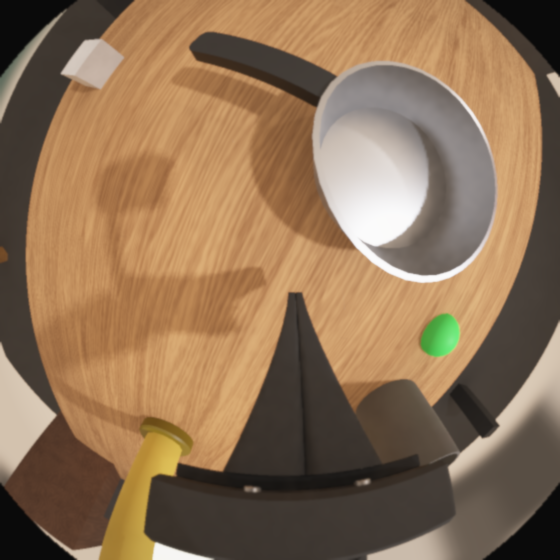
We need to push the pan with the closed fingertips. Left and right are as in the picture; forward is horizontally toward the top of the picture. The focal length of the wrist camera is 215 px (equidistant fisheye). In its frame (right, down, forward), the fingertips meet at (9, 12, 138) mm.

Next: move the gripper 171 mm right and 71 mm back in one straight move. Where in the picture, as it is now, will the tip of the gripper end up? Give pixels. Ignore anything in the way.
(455, 358)

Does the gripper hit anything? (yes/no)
no
